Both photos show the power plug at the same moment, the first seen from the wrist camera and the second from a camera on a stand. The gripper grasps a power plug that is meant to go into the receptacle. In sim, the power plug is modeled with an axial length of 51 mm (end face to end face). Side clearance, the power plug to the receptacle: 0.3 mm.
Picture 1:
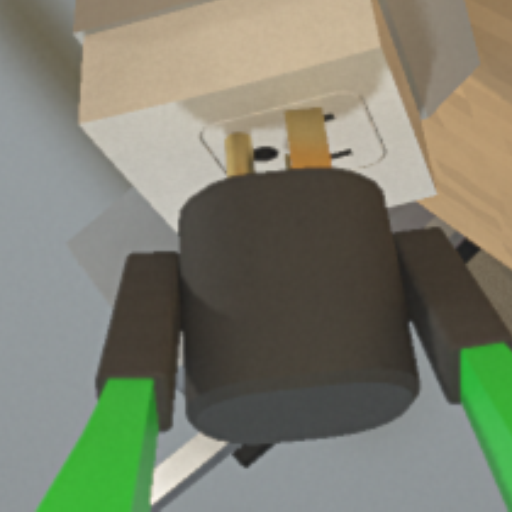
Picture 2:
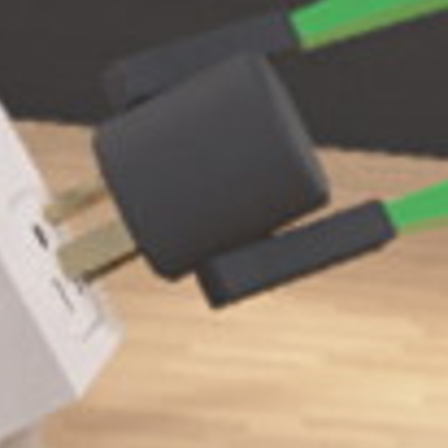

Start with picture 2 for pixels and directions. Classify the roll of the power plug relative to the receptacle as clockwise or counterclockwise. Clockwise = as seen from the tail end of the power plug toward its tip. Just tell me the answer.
Clockwise
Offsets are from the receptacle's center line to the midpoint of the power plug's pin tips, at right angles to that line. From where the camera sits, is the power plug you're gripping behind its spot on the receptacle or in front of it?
Behind
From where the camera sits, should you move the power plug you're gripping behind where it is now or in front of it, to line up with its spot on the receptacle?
In front
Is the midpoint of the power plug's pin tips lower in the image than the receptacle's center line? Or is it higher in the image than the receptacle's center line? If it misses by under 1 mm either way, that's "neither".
Higher
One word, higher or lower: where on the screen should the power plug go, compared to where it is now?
lower
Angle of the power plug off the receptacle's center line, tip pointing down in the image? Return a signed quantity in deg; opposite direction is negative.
-1.3
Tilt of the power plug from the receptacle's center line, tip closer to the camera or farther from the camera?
Closer
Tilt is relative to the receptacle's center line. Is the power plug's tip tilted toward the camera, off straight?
Yes.
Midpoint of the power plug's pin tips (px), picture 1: (272, 135)
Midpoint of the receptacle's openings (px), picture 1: (295, 146)
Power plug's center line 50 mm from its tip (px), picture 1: (304, 412)
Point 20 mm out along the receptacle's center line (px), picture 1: (307, 247)
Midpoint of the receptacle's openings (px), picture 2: (55, 263)
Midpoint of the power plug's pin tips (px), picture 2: (58, 244)
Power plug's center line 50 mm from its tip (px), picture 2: (291, 126)
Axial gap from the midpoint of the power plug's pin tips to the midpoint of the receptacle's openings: 1 mm
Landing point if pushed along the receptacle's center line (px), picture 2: (55, 246)
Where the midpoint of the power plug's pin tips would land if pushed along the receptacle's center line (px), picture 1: (272, 132)
